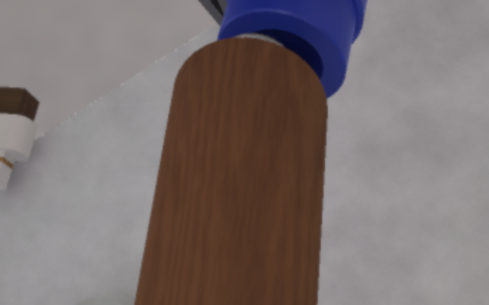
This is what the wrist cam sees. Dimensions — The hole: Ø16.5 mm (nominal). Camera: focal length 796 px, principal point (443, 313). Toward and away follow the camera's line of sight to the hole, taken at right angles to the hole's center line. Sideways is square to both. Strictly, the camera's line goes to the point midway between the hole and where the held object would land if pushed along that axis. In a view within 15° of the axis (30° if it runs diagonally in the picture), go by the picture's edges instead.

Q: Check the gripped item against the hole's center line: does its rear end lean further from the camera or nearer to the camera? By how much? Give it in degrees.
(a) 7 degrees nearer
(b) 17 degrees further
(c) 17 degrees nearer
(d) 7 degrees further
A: c

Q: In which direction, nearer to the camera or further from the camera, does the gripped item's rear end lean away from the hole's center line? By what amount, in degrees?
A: 17 degrees nearer

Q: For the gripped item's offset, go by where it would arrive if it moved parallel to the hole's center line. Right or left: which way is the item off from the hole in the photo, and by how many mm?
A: Left, 4 mm

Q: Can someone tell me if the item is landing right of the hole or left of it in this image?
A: It's landing left of it.

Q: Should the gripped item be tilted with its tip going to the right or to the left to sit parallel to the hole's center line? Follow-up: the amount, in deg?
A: 4 degrees right

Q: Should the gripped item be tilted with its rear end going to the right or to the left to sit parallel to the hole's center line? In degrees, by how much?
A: 4 degrees left
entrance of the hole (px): (281, 61)
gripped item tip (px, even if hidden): (256, 68)
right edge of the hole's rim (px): (322, 75)
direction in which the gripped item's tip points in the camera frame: [-0.10, -0.73, 0.67]
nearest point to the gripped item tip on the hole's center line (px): (279, 70)
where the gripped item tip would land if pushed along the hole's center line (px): (258, 59)
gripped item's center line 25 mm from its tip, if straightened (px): (229, 170)
